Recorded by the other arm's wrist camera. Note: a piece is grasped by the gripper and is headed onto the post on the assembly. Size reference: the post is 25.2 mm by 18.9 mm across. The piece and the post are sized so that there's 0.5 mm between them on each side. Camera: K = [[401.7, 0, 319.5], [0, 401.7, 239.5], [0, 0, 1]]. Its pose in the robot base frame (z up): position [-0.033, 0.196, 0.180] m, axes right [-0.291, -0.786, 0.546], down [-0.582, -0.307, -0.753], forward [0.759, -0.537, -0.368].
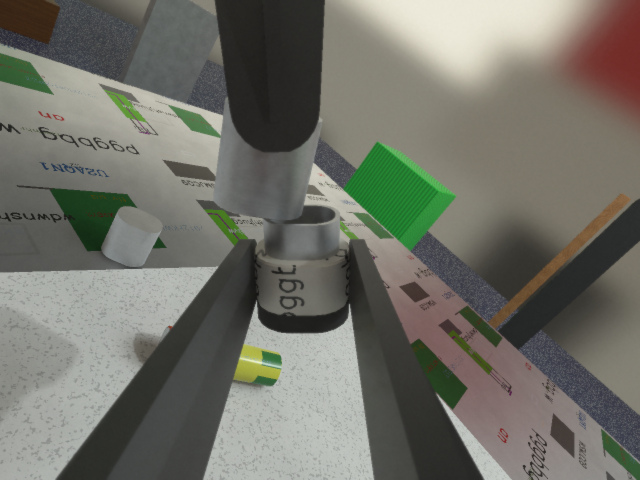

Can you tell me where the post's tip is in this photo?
[301, 214]

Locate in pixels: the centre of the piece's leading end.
[258, 204]

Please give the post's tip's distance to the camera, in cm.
13.2 cm

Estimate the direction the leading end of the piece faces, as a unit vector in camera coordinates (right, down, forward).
[-0.22, 0.89, 0.41]

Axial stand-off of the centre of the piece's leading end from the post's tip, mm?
3.3 mm

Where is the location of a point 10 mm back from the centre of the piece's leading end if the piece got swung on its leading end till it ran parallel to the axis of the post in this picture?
[256, 174]

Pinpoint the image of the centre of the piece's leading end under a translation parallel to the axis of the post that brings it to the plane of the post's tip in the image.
[259, 214]

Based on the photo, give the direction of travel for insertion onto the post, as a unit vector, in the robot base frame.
[-0.21, -0.51, -0.84]

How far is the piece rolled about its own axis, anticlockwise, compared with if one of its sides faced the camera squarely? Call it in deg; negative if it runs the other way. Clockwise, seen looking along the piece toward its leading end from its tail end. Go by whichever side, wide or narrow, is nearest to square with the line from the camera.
3.8

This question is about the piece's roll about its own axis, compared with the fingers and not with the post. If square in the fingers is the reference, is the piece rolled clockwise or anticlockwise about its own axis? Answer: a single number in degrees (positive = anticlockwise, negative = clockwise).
0.2

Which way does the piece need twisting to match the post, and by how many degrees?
Clockwise, 8.2°

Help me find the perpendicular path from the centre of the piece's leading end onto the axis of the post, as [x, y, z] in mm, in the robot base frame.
[-4.2, -10.8, 7.6]

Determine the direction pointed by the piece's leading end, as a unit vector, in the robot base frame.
[-0.14, -0.31, -0.94]

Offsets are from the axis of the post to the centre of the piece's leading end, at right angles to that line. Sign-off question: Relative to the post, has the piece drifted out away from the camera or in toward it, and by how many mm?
Out away from the camera, 1.6 mm

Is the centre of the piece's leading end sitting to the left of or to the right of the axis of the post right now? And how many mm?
left, 13.8 mm

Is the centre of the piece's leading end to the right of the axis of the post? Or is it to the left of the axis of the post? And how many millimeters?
left, 13.8 mm
